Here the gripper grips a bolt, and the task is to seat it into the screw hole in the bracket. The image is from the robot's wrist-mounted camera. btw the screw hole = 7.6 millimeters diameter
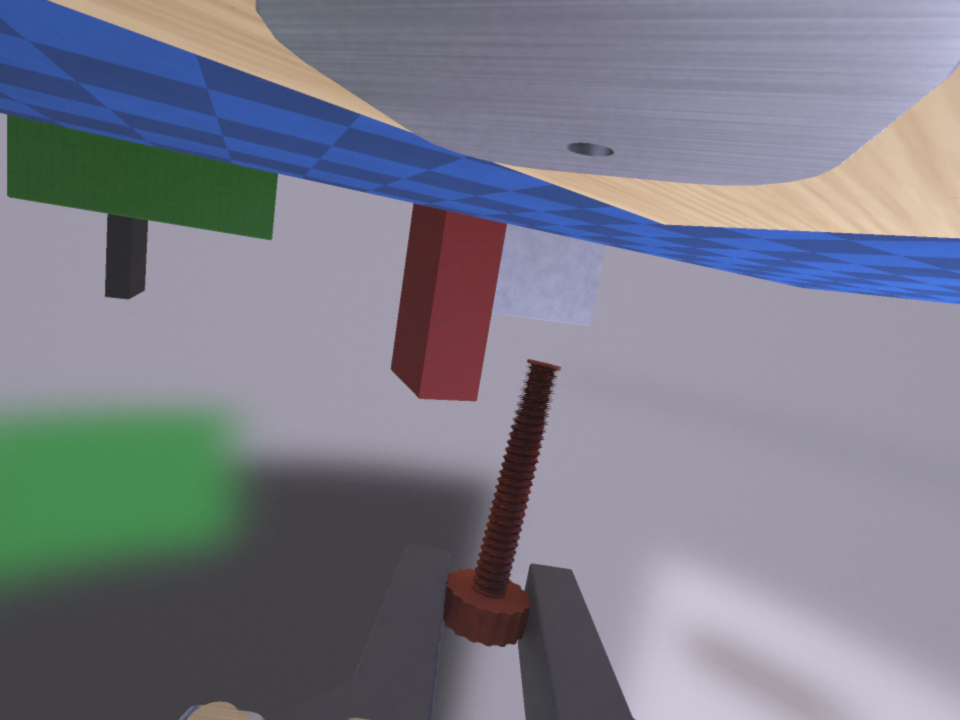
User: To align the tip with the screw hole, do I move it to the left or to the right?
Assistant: right

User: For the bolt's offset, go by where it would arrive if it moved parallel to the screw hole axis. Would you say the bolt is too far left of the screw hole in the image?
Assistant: Yes

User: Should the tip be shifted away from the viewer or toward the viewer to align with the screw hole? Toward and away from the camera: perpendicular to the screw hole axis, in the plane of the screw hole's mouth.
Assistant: away

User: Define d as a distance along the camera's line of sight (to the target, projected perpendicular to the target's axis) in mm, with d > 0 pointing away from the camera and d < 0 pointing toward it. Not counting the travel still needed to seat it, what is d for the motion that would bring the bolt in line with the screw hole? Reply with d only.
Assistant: 4.0

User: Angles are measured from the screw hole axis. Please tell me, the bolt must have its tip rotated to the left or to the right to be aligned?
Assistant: To the left.

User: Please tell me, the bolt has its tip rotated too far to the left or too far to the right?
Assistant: Too far to the right.

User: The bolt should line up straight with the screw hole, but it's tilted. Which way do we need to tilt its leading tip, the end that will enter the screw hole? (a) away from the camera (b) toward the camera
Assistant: b

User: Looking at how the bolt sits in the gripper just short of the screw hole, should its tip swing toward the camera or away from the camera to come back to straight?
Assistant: Its tip should swing 11° toward the camera.
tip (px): [544, 362]
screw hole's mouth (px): [589, 149]
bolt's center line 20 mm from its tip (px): [515, 481]
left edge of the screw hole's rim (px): [566, 146]
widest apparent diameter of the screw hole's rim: 48 px
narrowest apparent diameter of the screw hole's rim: 13 px
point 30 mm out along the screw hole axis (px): [553, 335]
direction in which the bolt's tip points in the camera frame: [0.24, -0.97, 0.00]
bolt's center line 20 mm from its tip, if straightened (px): [522, 476]
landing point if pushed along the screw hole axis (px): [587, 142]
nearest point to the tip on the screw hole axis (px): [548, 359]
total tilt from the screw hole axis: 11 degrees
